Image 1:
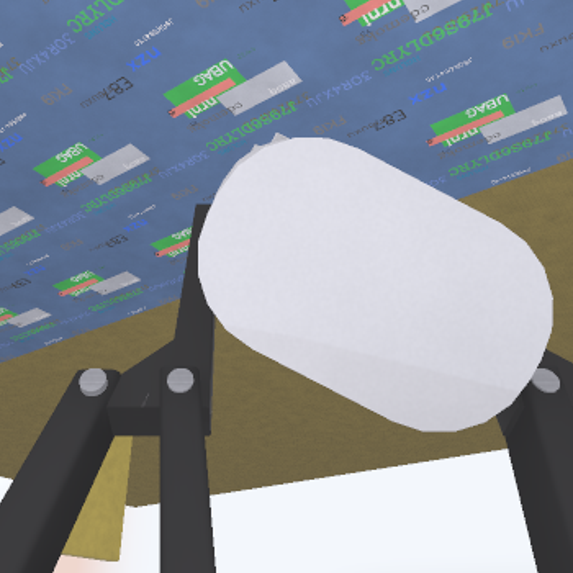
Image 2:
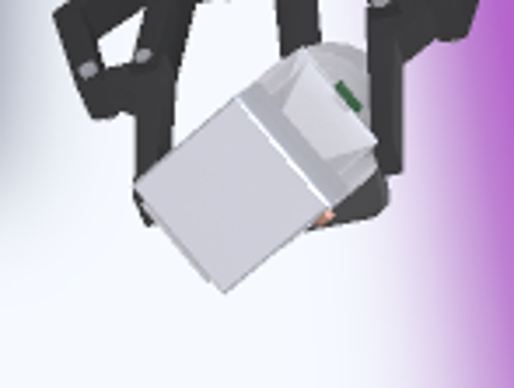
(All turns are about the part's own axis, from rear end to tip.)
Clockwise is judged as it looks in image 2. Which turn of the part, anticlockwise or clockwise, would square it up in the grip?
Clockwise
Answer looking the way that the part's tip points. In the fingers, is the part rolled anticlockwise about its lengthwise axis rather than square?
No
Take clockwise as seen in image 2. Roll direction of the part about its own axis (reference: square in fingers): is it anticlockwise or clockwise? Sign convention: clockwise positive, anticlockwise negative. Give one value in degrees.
-28
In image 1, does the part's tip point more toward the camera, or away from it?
Away
